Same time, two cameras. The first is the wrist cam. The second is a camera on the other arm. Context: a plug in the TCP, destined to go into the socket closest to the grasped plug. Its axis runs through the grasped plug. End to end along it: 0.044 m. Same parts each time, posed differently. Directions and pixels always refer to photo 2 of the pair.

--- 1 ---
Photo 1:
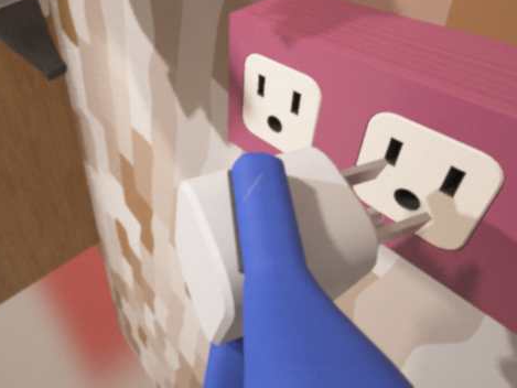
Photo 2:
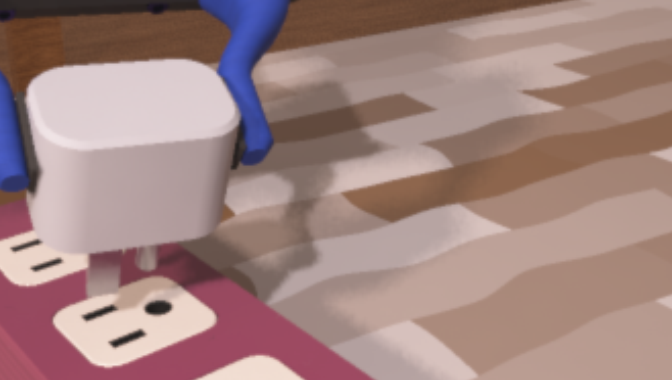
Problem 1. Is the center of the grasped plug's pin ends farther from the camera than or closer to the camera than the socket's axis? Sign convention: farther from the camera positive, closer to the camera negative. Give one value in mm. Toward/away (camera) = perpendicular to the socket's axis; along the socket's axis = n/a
0
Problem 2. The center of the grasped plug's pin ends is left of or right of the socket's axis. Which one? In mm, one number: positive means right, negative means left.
-2
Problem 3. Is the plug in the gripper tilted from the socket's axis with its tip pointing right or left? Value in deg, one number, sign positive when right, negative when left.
-8
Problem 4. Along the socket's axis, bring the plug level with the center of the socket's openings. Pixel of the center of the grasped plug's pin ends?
[124, 319]

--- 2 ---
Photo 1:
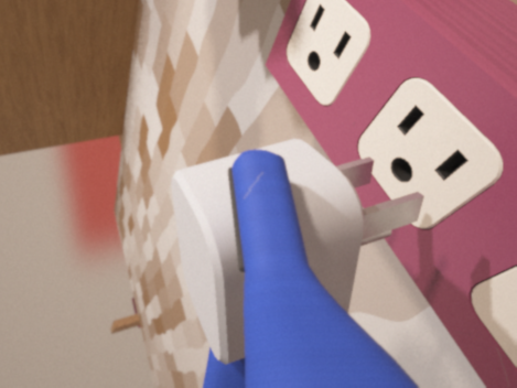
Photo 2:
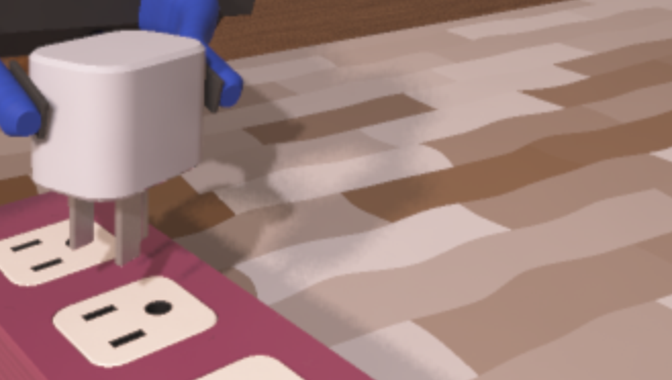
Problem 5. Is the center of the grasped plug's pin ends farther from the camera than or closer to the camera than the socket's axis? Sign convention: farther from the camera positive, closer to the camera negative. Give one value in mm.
+9
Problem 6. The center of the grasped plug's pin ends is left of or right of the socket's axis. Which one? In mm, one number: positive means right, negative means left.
-2
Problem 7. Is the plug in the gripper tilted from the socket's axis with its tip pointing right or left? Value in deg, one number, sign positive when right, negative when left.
-5
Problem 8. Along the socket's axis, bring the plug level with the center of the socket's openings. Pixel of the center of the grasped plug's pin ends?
[125, 297]

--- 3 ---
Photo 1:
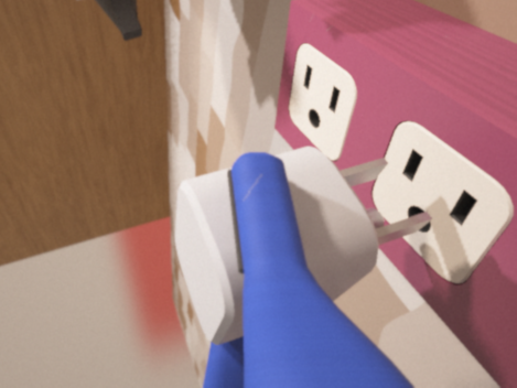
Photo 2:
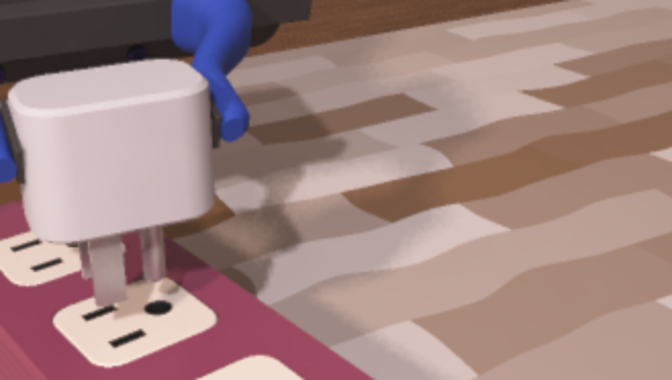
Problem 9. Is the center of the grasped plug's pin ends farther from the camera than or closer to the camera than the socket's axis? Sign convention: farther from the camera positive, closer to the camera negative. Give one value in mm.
-2
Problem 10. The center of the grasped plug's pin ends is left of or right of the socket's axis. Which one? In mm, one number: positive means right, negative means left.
-1
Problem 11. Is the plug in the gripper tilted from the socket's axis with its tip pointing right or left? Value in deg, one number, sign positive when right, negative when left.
0
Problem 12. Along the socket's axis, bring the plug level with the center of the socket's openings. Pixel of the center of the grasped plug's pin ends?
[132, 321]

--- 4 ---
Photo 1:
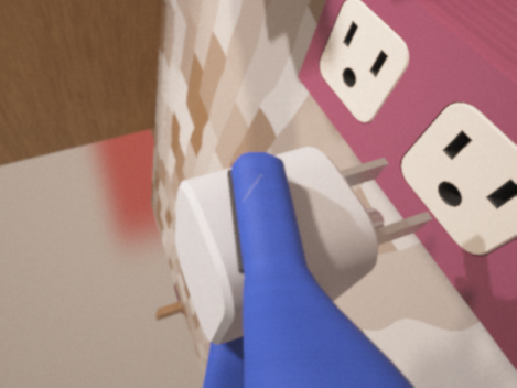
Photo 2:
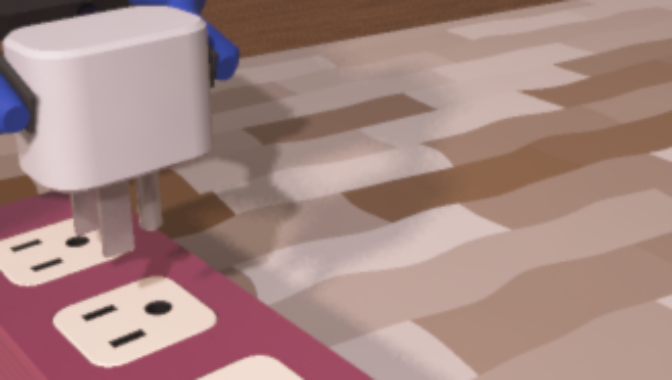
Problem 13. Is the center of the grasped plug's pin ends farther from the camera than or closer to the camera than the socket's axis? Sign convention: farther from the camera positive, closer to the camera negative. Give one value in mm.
0
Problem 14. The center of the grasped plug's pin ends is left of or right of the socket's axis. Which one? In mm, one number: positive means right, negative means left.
0
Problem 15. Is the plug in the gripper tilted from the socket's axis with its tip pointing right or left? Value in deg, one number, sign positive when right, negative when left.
0
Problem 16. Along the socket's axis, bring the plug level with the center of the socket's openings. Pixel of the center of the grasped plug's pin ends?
[134, 317]
